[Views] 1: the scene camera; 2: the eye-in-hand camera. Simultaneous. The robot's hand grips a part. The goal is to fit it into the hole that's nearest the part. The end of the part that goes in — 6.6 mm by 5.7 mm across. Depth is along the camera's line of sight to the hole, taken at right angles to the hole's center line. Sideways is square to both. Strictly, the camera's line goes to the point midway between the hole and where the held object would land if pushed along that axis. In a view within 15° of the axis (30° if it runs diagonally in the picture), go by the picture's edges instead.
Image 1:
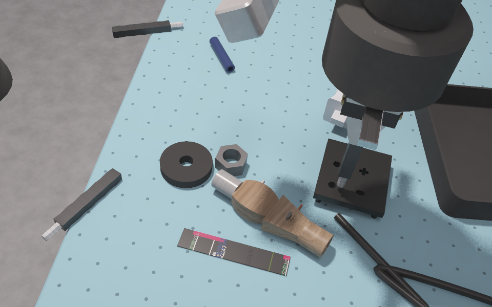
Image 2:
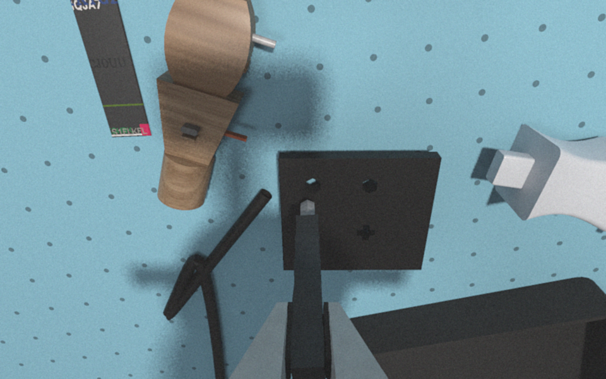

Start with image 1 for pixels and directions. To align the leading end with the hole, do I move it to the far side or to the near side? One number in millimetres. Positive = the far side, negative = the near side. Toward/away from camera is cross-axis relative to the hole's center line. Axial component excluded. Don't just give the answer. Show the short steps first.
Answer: Image 1: leading end at [340, 184], hole at [332, 184]
Image 2: leading end at [307, 206], hole at [312, 186]
Let g be the gap along the axis, d the offset away from image 1's camera, and s the offset to the right in image 1
s ≈ 6.5 mm
In image 1 it looks 2.4 mm out along the axis: 0.63 g + 0.77 d - 0.01 s = 2.4
In image 2 it looks -2.4 mm across the axis (right is positive): 0.99 d - 0.13 s = -2.4
Solving: g = 5.8 mm, d = -1.6 mm
Final answer: 1.6

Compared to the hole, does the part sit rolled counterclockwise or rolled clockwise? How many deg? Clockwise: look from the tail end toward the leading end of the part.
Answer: 3° counterclockwise
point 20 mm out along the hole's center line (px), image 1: [337, 170]
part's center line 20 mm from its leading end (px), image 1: [346, 170]
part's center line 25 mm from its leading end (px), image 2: [307, 242]
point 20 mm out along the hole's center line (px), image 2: [313, 211]
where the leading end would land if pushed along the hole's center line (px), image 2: [307, 199]
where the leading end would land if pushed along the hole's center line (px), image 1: [338, 188]
